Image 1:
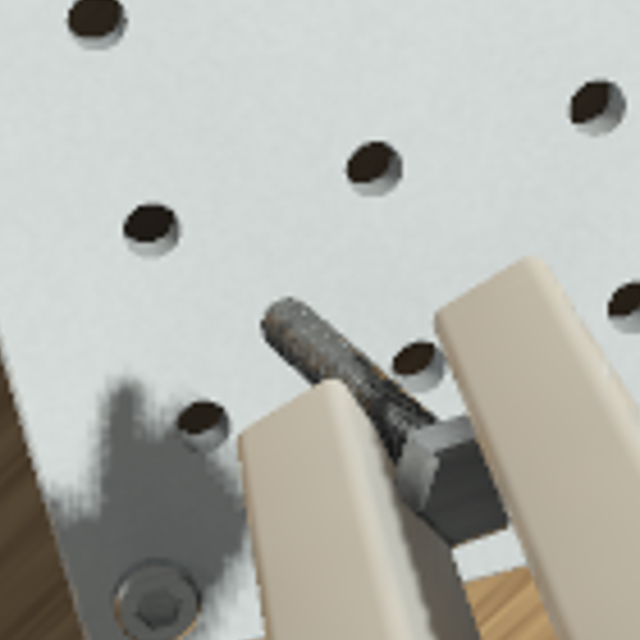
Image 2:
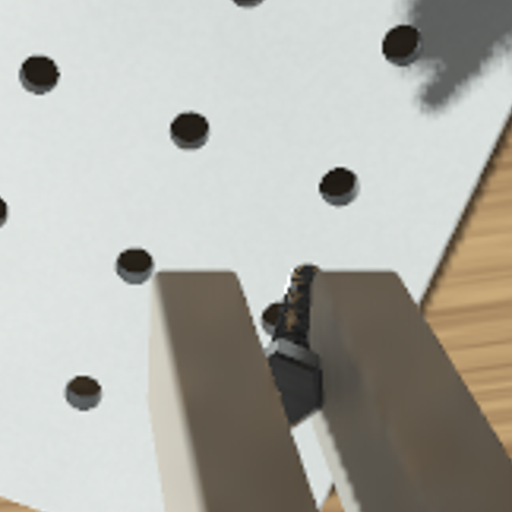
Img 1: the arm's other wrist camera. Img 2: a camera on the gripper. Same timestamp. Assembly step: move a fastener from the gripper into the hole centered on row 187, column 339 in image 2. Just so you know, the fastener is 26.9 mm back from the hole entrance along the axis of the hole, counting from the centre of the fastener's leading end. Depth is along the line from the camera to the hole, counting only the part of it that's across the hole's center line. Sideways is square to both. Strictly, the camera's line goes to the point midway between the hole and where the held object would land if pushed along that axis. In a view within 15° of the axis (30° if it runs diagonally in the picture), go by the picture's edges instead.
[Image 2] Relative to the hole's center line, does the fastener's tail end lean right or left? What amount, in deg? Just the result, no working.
Left, 7°
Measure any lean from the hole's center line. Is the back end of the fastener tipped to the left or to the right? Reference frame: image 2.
left
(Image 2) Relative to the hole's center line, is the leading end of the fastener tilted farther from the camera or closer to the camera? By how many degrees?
Farther, 5°
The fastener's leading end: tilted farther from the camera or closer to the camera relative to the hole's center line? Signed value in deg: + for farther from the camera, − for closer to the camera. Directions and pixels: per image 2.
+5
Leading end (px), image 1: (285, 323)
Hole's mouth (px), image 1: (151, 230)
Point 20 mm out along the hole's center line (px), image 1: (192, 333)
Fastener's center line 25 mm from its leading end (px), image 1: (466, 487)
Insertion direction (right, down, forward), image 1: [-0.09, -0.33, 0.94]
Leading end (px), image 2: (307, 281)
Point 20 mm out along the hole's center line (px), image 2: (363, 254)
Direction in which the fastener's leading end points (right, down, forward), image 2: [0.23, -0.26, 0.94]
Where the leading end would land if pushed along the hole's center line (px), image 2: (285, 186)
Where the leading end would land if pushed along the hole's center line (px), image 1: (215, 186)
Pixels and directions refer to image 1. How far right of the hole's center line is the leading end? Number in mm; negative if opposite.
+5
